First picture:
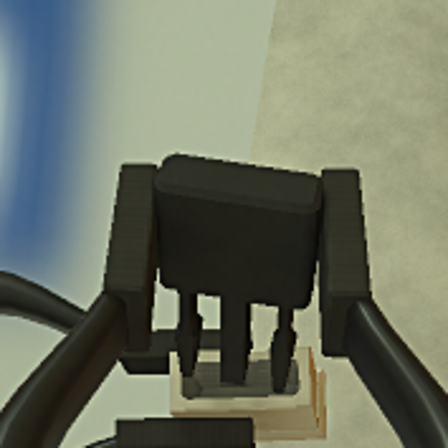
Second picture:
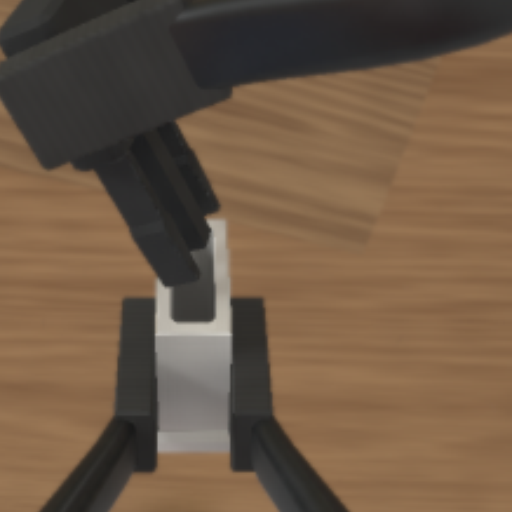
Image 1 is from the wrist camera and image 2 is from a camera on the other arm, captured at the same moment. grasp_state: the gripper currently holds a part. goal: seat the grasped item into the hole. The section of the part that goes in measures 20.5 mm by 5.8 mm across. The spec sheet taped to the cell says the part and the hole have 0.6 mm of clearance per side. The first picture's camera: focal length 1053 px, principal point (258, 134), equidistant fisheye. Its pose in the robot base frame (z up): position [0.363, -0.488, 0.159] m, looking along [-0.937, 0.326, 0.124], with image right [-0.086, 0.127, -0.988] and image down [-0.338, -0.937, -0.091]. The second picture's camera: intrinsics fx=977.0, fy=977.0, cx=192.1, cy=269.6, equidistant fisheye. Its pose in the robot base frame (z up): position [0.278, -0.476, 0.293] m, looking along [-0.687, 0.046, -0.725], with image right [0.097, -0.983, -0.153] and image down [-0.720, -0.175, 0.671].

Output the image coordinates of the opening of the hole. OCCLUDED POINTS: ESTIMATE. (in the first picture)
(239, 379)

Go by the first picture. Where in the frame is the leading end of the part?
(235, 372)

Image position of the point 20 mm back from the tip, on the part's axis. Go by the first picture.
(236, 298)

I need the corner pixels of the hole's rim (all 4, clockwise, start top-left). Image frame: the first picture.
(181, 362), (298, 358), (299, 395), (181, 399)

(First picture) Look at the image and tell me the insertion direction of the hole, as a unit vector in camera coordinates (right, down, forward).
[0.10, 0.43, 0.90]

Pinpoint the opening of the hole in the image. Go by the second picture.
(193, 272)

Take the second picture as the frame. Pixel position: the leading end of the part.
(193, 244)

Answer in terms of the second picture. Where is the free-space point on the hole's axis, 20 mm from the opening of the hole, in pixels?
(192, 172)

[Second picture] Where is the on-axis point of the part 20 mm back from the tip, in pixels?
(135, 141)

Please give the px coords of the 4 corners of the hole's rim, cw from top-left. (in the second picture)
(172, 226), (214, 226), (216, 322), (170, 322)

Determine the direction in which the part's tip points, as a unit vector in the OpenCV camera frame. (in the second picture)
[0.42, 0.73, 0.54]

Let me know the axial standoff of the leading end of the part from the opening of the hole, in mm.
6.0 mm

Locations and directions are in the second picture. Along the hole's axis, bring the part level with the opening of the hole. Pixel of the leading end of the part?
(193, 272)

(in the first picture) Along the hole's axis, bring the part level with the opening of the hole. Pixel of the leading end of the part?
(239, 379)

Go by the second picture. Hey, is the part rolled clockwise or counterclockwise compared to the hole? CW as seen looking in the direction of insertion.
clockwise

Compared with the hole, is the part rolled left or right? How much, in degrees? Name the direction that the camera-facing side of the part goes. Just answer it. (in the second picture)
left, 11.1 degrees

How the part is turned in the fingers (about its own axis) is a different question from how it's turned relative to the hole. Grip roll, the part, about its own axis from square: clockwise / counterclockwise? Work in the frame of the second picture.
clockwise

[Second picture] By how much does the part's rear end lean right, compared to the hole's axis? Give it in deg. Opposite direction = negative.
-24.8

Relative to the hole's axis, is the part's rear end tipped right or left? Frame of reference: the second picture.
left

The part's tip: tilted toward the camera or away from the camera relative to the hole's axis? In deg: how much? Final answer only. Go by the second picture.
toward, 8.1 degrees

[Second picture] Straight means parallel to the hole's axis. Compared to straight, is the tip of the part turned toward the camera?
Yes

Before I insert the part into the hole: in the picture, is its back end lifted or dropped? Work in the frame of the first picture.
Lifted

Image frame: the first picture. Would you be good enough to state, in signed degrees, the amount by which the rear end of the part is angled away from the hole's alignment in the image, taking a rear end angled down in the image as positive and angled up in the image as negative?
-25.0°

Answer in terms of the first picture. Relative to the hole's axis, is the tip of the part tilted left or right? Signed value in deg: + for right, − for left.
-6.9

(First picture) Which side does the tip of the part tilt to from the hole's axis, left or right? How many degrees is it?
left, 6.9 degrees
